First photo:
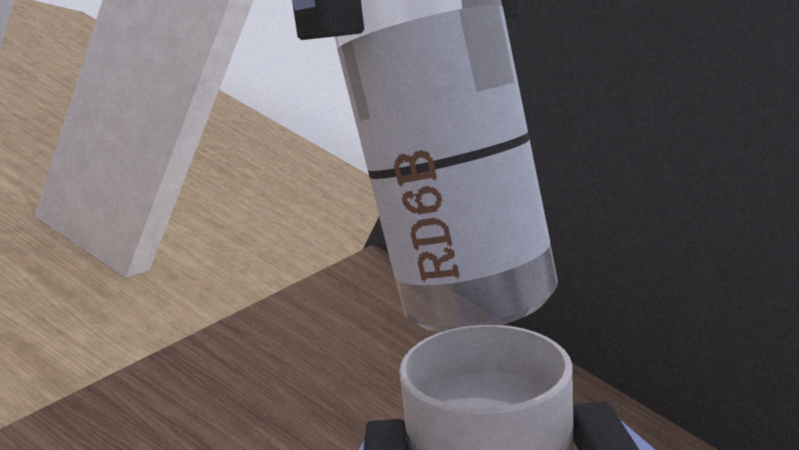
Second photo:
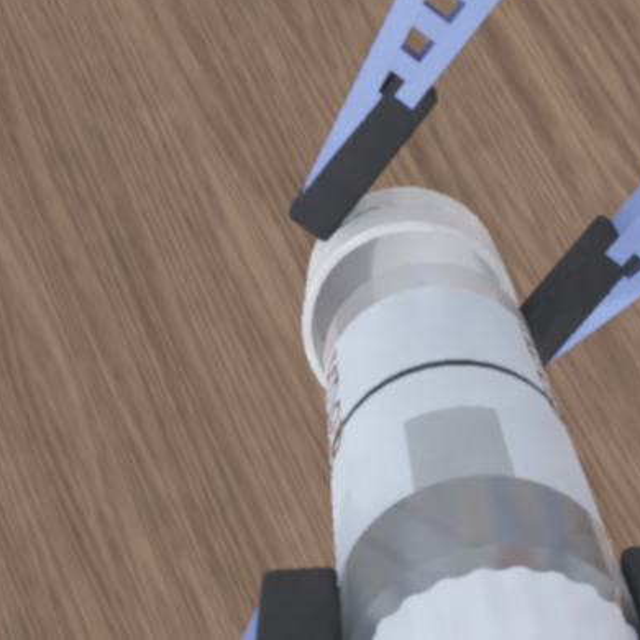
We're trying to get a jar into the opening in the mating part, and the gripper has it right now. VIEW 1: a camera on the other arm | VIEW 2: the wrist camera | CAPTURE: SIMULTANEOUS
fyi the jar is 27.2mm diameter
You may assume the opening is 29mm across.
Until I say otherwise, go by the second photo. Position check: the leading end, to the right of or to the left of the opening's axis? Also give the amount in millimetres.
1 mm right
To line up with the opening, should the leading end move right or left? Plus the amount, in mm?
1 mm left
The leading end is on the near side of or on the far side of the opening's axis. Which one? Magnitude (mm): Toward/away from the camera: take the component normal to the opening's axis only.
1 mm to the near side
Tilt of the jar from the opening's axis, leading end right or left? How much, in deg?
1° left
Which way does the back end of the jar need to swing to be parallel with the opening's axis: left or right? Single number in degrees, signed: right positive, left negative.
-1
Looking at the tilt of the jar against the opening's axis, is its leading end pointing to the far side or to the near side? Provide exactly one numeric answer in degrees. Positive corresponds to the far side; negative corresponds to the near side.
-10
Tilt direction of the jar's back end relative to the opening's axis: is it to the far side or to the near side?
Far side
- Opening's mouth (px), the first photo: (484, 362)
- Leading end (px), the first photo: (481, 304)
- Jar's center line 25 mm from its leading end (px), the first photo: (449, 166)
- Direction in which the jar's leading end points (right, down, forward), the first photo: [0.24, 0.96, 0.18]
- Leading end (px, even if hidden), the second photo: (425, 346)
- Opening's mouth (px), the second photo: (411, 327)
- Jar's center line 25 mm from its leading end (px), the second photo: (448, 455)
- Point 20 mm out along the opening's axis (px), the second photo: (418, 379)
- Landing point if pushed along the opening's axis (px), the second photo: (419, 316)
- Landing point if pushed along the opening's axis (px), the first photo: (485, 367)
